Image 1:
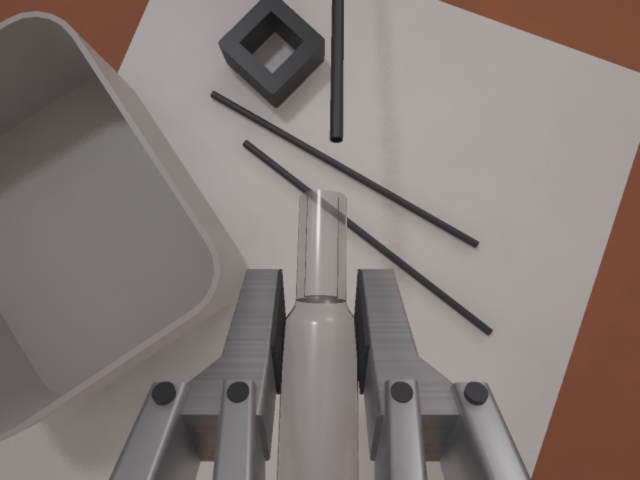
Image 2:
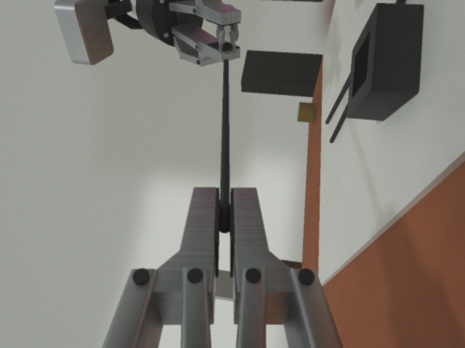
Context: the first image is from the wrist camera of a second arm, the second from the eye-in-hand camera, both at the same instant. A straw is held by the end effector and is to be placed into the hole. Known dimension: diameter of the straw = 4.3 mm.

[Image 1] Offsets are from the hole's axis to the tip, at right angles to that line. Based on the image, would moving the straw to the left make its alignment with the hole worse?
No
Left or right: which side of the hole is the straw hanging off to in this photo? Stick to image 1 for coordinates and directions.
right
